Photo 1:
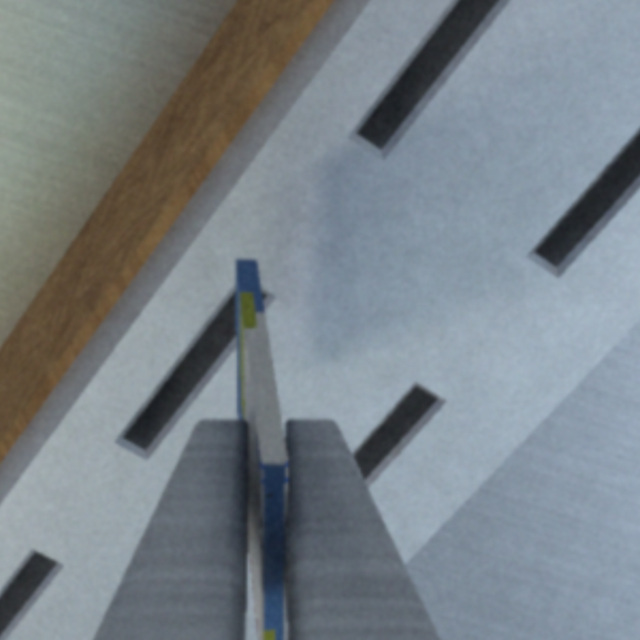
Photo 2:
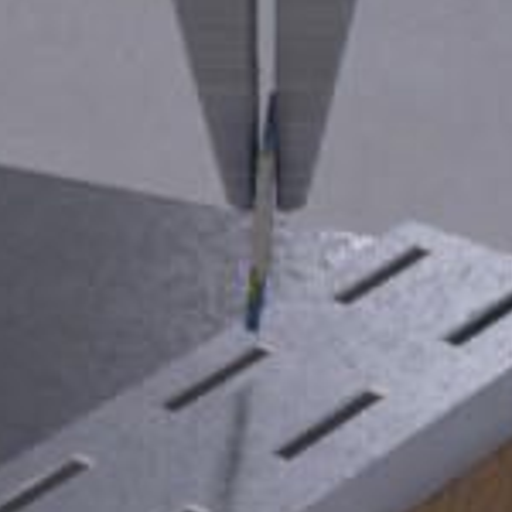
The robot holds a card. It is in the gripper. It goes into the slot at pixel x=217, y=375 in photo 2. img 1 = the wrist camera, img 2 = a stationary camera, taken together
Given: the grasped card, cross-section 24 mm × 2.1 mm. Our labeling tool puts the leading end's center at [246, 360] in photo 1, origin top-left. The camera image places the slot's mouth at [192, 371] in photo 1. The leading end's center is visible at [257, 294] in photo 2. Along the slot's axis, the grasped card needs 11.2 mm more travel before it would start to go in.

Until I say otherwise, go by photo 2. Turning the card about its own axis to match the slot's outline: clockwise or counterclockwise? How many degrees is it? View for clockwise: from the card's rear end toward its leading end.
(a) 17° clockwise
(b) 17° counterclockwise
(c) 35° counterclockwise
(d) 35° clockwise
d
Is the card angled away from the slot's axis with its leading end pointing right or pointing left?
left
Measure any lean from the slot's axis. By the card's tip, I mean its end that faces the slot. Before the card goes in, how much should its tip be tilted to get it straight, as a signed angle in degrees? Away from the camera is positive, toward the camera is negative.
-3°
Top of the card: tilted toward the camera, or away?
Toward
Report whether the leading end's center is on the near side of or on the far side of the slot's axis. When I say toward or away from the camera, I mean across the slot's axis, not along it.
far side
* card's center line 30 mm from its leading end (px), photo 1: [271, 558]
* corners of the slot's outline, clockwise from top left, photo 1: [243, 283], [267, 298], [145, 454], [121, 441]
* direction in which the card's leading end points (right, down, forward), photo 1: [-0.08, -0.58, 0.81]
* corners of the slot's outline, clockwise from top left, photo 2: [160, 403], [257, 343], [272, 349], [174, 409]
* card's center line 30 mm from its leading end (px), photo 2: [269, 136]
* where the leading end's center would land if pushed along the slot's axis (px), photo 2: [259, 352]
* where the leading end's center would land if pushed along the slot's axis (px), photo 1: [248, 307]
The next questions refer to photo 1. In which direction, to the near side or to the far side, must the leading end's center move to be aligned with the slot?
far side
